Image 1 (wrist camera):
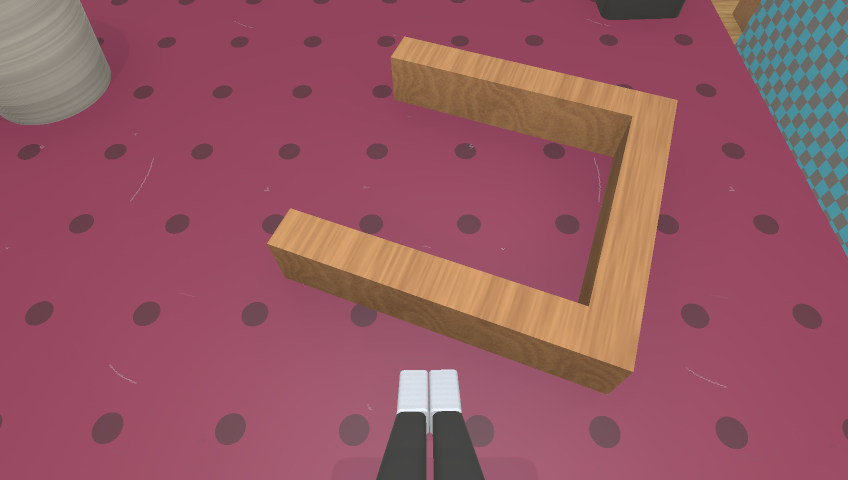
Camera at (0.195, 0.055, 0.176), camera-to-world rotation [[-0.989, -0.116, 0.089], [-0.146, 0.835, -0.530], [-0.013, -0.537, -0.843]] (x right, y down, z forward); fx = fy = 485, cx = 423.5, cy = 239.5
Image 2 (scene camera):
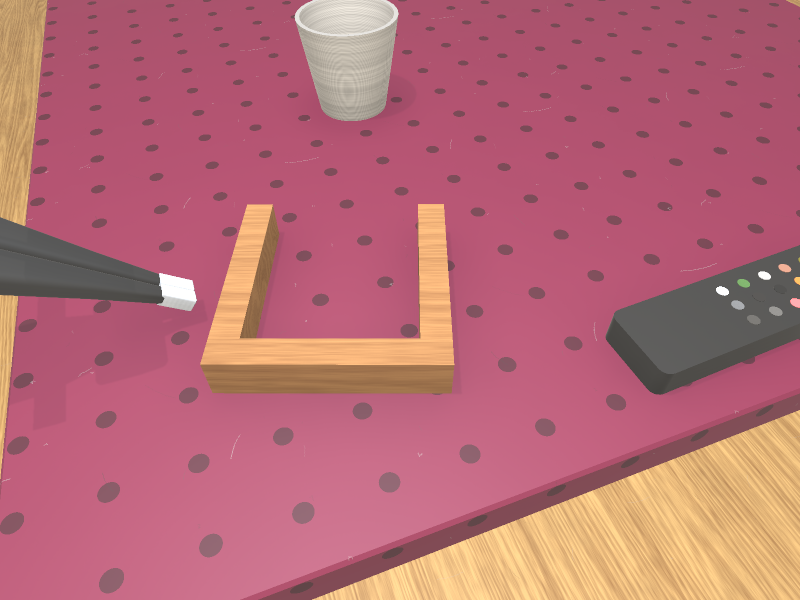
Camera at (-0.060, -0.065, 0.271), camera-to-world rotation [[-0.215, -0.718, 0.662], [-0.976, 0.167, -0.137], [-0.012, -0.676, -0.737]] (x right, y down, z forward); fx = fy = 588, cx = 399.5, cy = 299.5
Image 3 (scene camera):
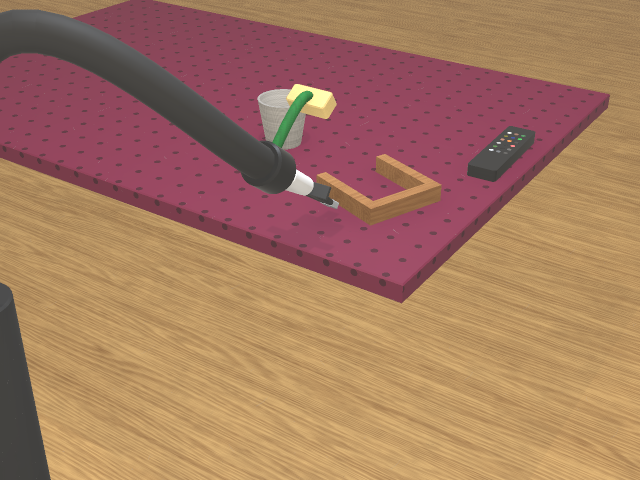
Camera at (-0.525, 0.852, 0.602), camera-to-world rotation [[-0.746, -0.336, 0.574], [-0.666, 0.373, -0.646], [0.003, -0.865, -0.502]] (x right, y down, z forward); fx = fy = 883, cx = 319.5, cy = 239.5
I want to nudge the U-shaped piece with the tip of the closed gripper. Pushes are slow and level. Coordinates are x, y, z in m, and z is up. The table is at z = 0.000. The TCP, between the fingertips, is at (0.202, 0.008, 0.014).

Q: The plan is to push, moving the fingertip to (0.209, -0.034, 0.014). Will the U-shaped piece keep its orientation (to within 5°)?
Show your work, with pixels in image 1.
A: The push goes from (428, 381) to (426, 268).
In image 1, it goes mostly up.
The center of mass is at (523, 195).
The push's line passes left of the center of mass.
Pushing up, left of the center of mass, turns it clockwise.
Answer: No.

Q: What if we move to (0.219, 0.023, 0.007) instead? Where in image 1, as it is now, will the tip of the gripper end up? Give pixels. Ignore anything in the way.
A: (372, 423)

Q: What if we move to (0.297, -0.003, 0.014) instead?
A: (171, 314)

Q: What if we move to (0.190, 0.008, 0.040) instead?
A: (469, 361)

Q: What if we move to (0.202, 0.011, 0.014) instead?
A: (427, 388)
